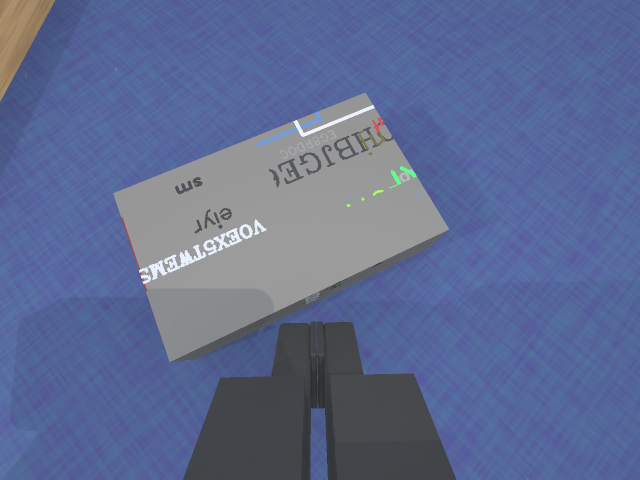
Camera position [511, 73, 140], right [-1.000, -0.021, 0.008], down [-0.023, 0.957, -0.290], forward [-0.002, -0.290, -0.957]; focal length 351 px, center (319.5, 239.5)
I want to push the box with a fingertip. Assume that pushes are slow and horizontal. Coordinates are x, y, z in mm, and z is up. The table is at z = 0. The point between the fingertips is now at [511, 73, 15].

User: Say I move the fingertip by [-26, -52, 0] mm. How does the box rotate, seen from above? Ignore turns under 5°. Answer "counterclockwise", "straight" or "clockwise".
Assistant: counterclockwise

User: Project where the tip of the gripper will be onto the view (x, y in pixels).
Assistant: [388, 207]

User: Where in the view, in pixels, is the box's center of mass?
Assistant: [282, 223]

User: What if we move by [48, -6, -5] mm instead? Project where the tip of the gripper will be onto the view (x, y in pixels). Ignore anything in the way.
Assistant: [184, 326]
